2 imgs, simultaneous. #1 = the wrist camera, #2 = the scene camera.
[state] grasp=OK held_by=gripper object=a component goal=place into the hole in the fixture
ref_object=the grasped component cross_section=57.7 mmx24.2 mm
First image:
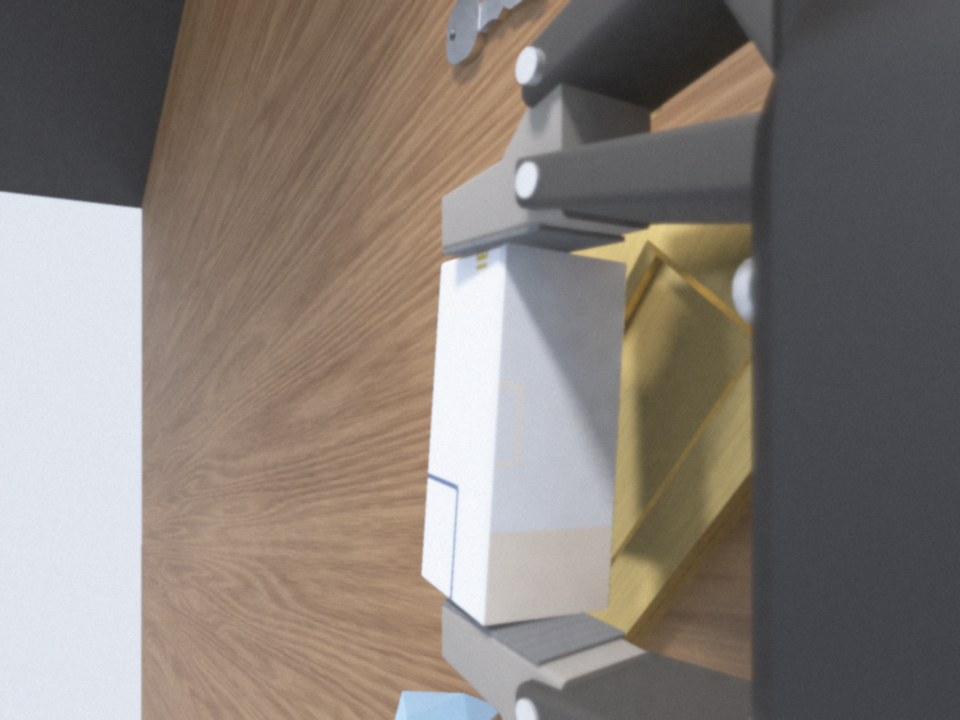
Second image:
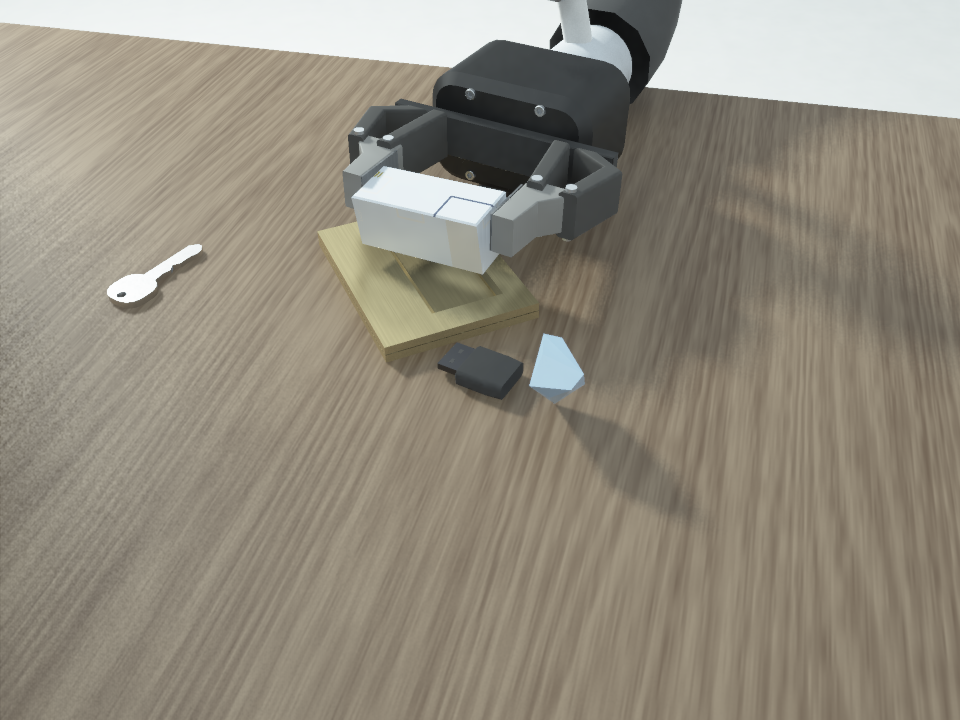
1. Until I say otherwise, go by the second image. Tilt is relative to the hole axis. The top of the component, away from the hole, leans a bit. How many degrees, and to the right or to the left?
5° to the left

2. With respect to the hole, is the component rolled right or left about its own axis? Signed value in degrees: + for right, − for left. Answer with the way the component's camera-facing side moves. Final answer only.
37

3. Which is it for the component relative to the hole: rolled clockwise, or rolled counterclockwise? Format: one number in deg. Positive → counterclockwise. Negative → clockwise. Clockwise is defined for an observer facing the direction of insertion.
37

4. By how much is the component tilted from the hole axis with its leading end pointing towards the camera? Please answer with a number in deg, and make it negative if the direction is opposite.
-3

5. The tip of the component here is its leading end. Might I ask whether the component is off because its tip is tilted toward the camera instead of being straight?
No
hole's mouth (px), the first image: [617, 427]
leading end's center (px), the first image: [578, 427]
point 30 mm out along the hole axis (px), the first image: [483, 434]
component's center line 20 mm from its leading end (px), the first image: [481, 425]
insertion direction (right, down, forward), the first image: [0.85, 0.02, 0.53]
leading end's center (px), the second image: [435, 242]
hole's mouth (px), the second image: [437, 261]
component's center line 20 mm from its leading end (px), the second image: [428, 202]
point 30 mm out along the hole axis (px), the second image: [434, 199]
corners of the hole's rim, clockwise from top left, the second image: [383, 233], [440, 219], [496, 292], [434, 309]
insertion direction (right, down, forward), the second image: [0.02, 0.76, 0.65]
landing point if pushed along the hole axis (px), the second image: [436, 261]
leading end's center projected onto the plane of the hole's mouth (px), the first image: [616, 425]

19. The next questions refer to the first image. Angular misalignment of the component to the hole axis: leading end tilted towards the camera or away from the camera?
towards
